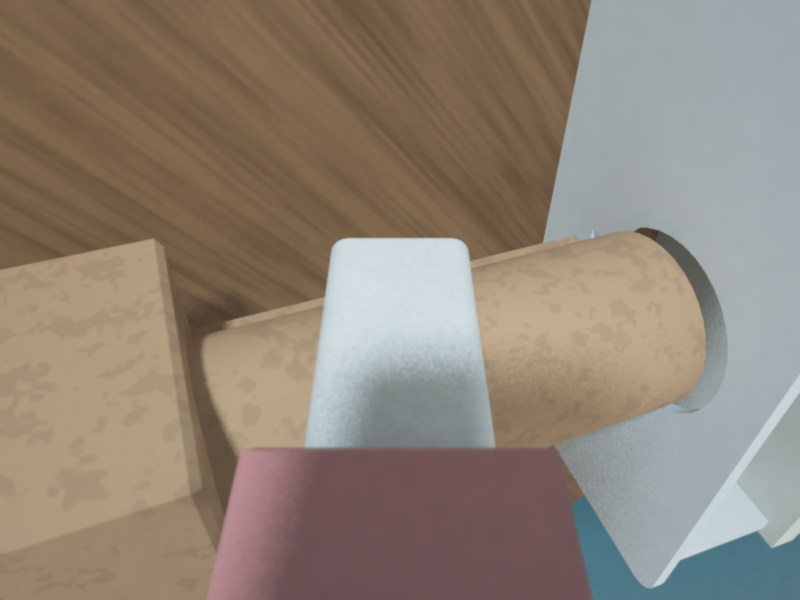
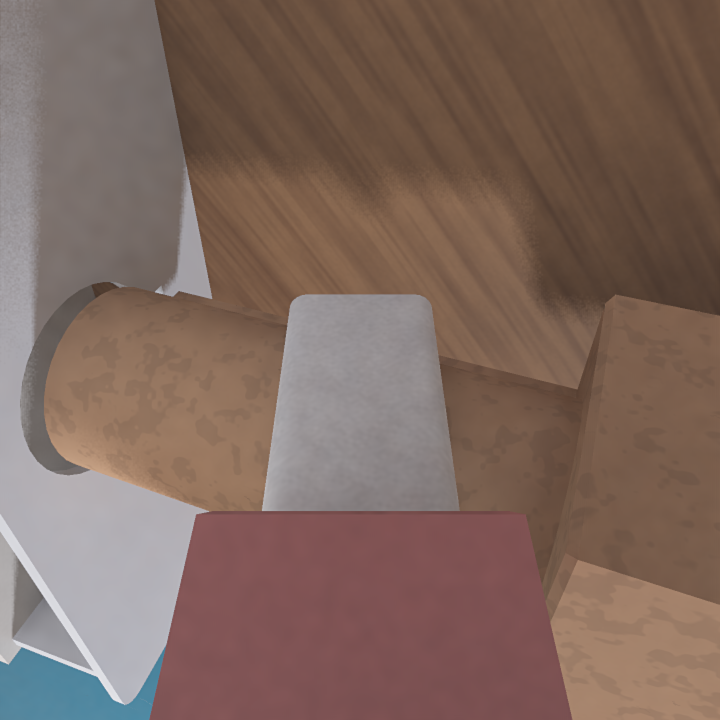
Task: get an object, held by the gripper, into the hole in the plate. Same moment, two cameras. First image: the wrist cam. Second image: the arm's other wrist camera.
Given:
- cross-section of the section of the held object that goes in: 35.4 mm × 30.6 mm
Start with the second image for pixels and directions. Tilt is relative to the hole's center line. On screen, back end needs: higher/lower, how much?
Higher, 2°
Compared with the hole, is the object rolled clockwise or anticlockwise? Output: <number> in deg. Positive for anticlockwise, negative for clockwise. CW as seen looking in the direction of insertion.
1
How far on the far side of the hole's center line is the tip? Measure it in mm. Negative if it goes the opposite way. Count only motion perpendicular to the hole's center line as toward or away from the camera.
1.0
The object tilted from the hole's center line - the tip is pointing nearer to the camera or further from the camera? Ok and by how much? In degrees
further, 1°
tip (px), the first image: (636, 318)
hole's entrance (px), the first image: (653, 320)
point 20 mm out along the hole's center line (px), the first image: (550, 348)
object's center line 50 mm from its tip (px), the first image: (360, 400)
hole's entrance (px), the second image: (97, 378)
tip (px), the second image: (115, 376)
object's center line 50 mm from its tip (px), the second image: (401, 462)
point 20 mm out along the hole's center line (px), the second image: (204, 406)
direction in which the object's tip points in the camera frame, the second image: [-0.93, -0.24, 0.27]
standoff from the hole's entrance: 2.4 mm
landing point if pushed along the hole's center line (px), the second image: (103, 373)
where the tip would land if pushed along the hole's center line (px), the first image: (648, 314)
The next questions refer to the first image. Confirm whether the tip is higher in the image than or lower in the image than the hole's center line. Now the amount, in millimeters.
higher, 1.2 mm
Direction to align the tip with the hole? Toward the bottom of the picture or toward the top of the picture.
down
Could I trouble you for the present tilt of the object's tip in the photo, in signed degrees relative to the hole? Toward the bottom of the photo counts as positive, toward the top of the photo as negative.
-2°
